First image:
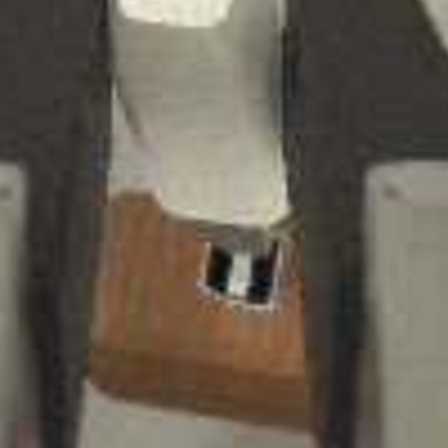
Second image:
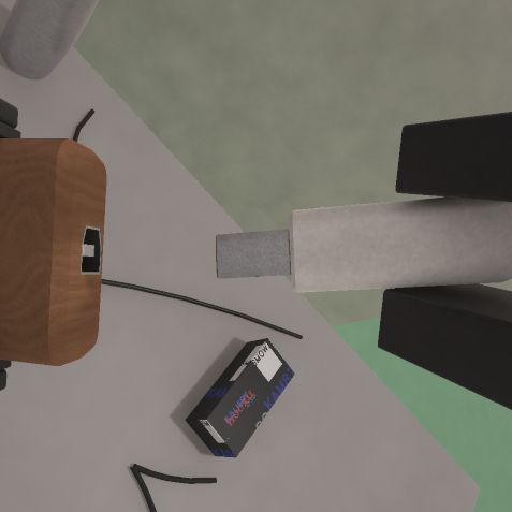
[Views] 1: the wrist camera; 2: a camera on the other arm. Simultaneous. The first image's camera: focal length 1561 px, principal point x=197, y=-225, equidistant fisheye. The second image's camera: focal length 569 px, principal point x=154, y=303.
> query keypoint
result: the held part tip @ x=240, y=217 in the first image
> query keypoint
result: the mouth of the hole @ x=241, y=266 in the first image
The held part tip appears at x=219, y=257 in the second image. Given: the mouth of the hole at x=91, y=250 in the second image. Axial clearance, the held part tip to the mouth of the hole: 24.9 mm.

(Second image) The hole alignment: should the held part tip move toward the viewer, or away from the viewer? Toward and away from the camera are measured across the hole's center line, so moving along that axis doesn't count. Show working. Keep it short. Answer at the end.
The second image: tip at x=219, y=257, hole at x=91, y=250
The first image: tip at x=240, y=217, hole at x=241, y=266
Let g be the gap along the axis, d the offset away from the second image's camera, and s the offset downward in the second image
s ≈ -0.2 mm
In the second image it looks 21.8 mm out along the axis: 0.92 g + 0.38 d = 21.8
In the first image it looks 5.0 mm out along the axis: 0.32 g + 0.94 d - 0.08 s = 5.0
Solving: g = 25.0 mm, d = -3.2 mm
Answer: away
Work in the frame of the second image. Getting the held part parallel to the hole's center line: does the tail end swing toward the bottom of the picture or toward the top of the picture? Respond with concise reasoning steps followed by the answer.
Tip at x=219, y=257
30 mm back along its center line: x=409, y=244
If it were straight, that would be at x=409, y=268
The difference has a component of 24.3 px toward the top of the picture
At about 6.44 px/mm, that's 24.3 / 6.44 = 3.8 mm
Its tail end leans asin(3.8 / 30) = 7° that way, so its tip points toward the bottom of the picture
Answer: down
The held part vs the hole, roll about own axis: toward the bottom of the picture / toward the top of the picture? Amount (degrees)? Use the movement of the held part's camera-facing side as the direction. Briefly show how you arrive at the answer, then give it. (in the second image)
Across its tip, its midline runs from x=218, y=235 to x=220, y=278
Matched to the hole, that would run from x=218, y=235 to x=220, y=278
So it's rolled about 0°
Answer: 0°
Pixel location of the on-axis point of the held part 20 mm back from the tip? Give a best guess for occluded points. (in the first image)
x=218, y=136
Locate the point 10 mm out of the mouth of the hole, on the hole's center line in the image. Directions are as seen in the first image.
x=243, y=238
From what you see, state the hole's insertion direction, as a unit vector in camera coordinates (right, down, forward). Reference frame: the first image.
[0.00, 0.60, 0.80]
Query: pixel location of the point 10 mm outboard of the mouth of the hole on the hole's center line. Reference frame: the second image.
x=142, y=253
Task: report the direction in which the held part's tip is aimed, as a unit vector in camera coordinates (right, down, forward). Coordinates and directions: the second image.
[-0.96, 0.04, 0.28]
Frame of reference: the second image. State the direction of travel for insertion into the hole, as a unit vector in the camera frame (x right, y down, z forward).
[-0.96, -0.08, 0.27]
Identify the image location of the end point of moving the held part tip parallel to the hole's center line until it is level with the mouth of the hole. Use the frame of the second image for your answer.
x=84, y=249
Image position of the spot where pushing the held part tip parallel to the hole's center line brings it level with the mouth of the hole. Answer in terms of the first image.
x=235, y=292
